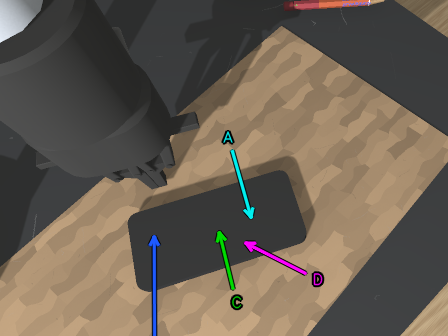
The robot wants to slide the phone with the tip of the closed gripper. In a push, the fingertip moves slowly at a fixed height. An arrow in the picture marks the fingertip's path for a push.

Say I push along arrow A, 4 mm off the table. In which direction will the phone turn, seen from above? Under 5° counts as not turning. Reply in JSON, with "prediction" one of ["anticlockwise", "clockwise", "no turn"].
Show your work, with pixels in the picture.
The push goes from (232, 151) to (250, 217).
In the picture, it goes mostly down.
The center of mass is at (217, 228).
The push's line passes right of the center of mass.
Pushing down, right of the center of mass, turns it clockwise.
Answer: {"prediction": "clockwise"}
